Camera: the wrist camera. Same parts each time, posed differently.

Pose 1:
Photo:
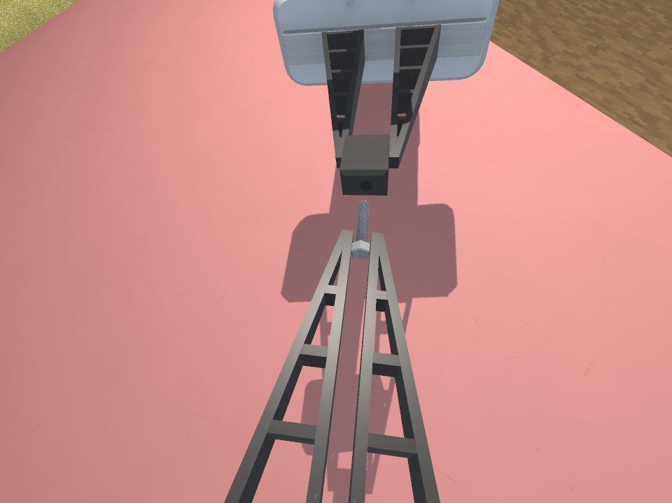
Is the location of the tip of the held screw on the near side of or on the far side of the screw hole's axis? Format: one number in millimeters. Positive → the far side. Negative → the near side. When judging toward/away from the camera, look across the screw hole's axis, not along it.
1.8
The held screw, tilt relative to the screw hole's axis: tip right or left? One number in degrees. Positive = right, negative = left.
-1
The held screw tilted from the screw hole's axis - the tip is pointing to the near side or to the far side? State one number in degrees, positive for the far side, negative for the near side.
0
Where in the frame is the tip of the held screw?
[364, 203]
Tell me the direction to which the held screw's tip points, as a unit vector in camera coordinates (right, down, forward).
[0.10, -0.82, 0.57]

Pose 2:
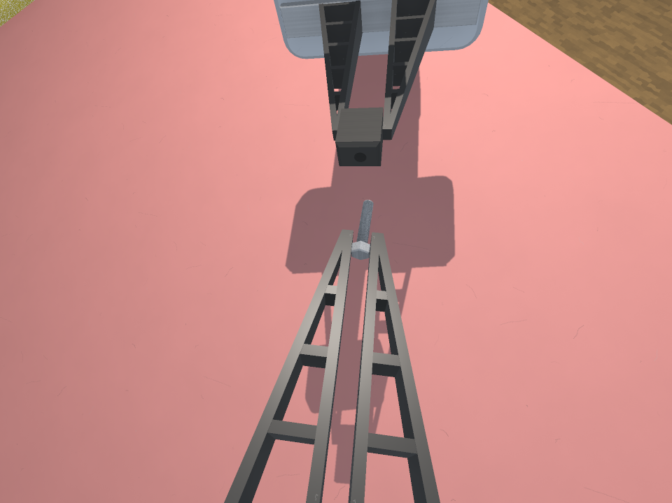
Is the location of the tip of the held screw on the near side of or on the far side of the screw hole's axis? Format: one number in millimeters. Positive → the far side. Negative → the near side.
-0.1
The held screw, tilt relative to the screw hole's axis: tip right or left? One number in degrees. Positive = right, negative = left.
3
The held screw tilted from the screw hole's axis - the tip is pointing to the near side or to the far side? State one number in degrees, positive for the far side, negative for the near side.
1
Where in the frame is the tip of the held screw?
[368, 203]
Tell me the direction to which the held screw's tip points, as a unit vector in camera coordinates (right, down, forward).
[0.17, -0.83, 0.52]

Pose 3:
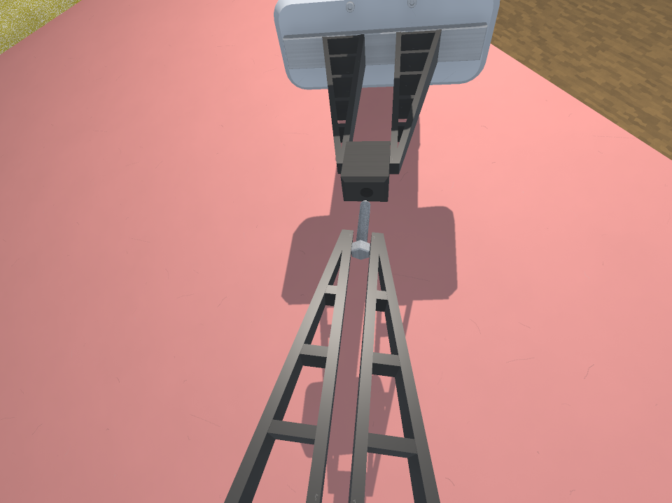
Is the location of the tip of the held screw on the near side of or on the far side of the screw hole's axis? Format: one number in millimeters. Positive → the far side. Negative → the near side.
0.0
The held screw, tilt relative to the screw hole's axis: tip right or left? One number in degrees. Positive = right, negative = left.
0
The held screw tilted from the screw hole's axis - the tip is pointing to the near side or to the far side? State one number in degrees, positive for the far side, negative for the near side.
0
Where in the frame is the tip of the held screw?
[365, 204]
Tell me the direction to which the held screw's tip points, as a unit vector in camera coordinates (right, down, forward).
[0.12, -0.81, 0.57]

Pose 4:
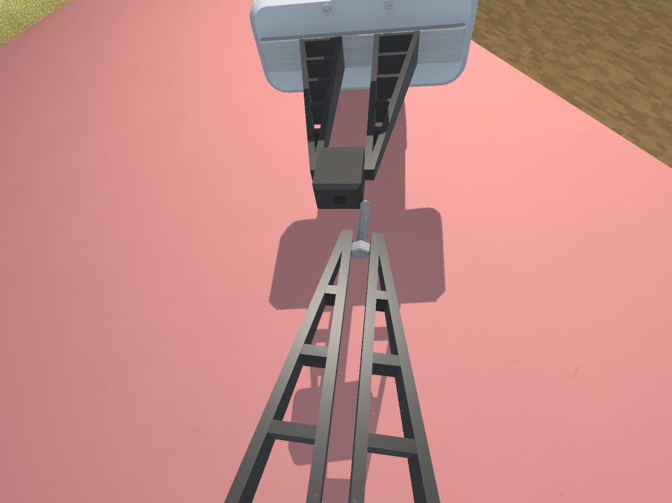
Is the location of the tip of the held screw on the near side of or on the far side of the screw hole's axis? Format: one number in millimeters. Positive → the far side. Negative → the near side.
0.6
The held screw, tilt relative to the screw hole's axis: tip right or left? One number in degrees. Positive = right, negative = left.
1
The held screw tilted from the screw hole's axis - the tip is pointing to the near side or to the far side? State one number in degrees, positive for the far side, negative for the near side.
0
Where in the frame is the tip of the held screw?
[365, 204]
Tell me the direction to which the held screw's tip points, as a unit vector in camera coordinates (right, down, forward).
[0.12, -0.81, 0.57]

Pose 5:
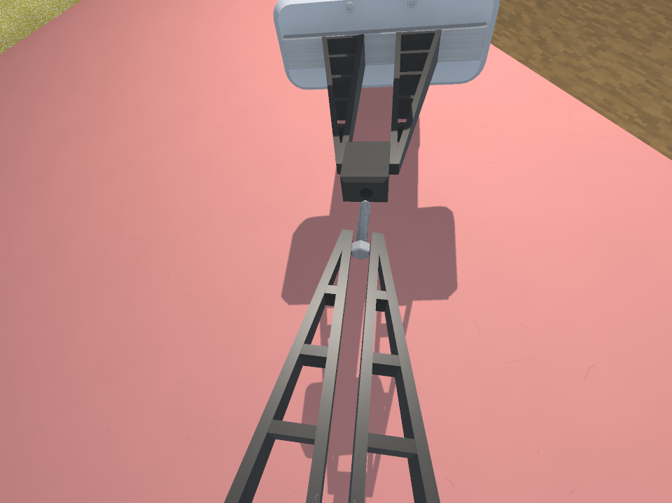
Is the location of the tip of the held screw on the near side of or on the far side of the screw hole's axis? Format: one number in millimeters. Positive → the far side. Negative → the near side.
0.2
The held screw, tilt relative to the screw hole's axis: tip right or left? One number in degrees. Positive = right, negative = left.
0
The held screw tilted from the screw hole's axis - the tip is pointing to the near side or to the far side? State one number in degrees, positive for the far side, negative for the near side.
0
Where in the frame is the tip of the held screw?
[365, 204]
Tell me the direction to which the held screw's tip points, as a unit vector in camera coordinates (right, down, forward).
[0.12, -0.81, 0.57]

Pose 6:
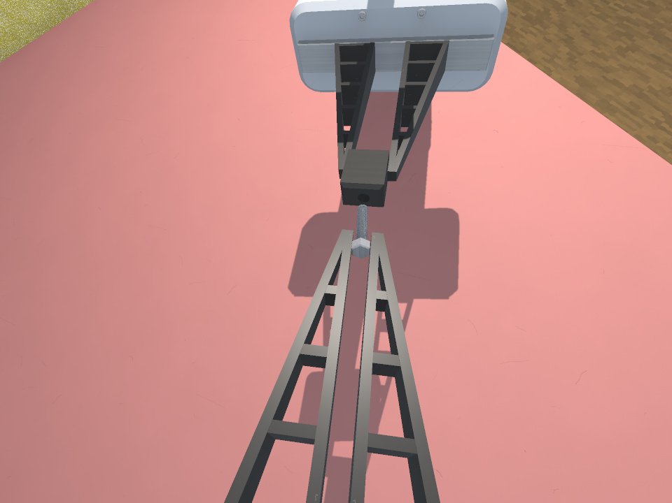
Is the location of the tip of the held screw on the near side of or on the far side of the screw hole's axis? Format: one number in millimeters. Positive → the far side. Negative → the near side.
-7.0
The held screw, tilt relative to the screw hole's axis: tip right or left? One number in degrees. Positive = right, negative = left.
-5
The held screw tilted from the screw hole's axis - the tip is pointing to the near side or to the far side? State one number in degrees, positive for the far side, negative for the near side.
10
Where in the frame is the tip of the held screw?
[362, 208]
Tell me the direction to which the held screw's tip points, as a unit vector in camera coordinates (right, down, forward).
[0.08, -0.72, 0.69]

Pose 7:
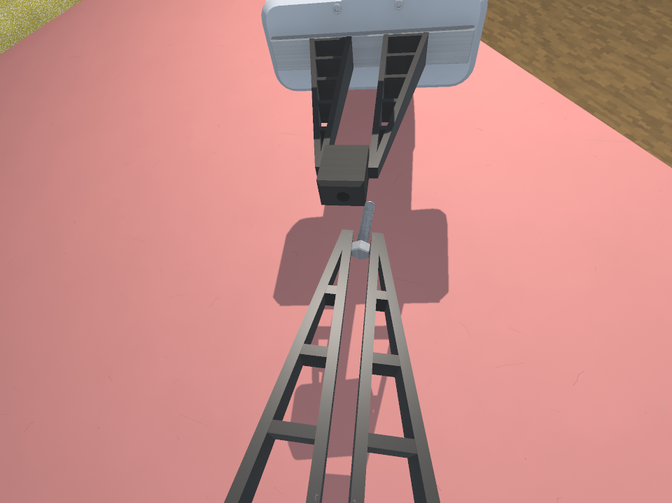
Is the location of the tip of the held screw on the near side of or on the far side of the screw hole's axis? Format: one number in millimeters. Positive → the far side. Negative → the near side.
-0.8
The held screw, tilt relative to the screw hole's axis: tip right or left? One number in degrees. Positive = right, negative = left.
4
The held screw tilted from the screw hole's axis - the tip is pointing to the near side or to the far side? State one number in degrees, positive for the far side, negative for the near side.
0
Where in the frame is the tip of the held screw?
[369, 204]
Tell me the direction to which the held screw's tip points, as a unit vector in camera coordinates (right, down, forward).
[0.20, -0.80, 0.56]

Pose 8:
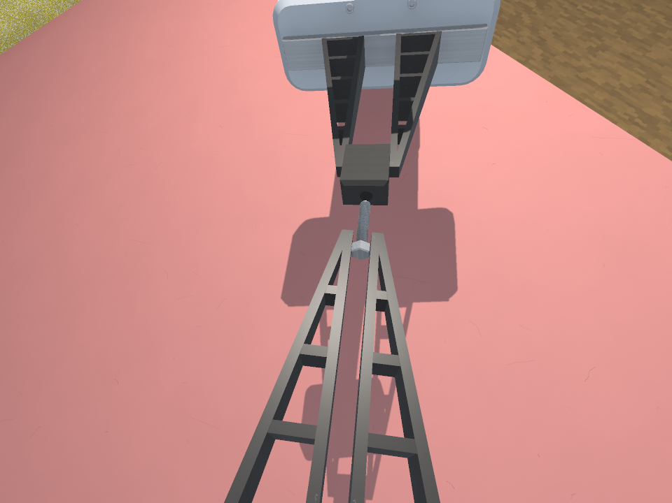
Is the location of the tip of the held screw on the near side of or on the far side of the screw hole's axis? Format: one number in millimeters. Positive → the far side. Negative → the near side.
0.1
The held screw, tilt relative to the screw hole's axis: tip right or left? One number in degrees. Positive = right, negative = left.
0
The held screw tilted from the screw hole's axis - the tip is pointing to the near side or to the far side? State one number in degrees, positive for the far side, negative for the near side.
0
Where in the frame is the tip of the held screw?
[365, 204]
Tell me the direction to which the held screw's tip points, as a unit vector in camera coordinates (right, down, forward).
[0.12, -0.81, 0.57]
